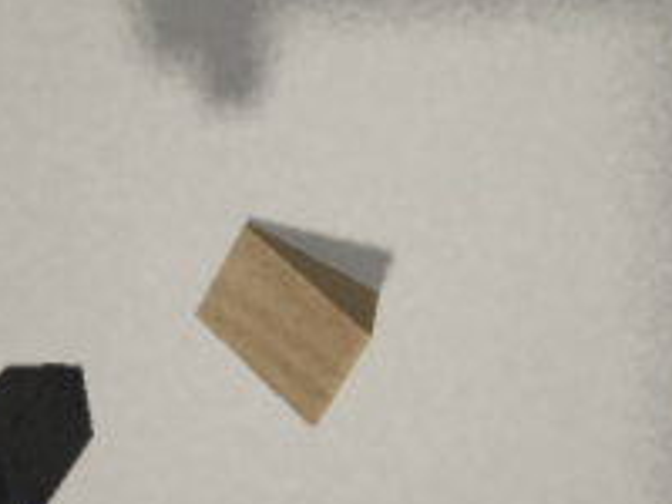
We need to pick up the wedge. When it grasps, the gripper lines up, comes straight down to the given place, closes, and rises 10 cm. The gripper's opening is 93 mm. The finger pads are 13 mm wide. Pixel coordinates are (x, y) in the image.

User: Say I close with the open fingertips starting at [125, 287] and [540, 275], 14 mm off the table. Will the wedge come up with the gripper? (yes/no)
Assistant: no
